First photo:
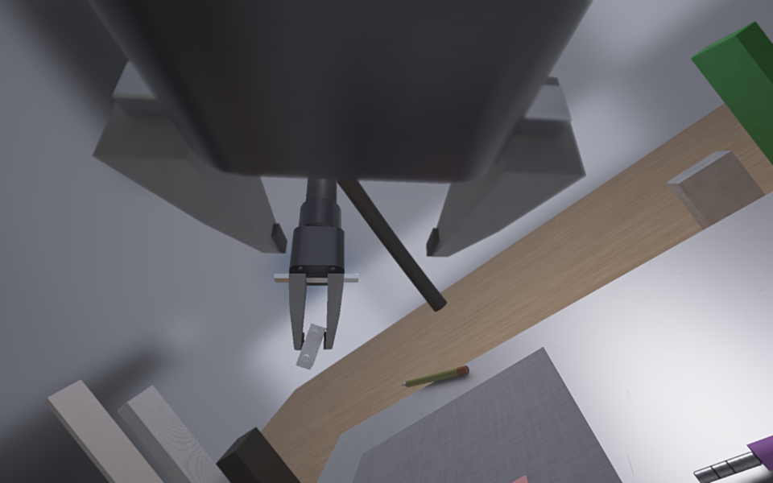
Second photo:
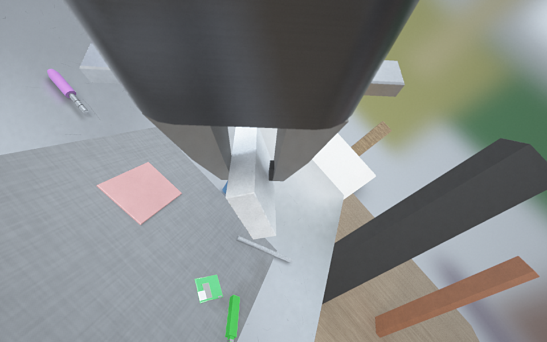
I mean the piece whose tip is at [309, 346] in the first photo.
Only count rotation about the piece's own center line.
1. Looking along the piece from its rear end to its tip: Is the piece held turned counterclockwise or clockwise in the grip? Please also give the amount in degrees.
Counterclockwise, 18.5 degrees

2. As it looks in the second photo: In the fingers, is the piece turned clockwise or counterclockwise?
Counterclockwise

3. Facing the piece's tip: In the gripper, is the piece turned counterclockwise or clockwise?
Clockwise

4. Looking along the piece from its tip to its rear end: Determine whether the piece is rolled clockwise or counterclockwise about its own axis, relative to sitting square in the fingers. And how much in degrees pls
Clockwise, 18.5 degrees
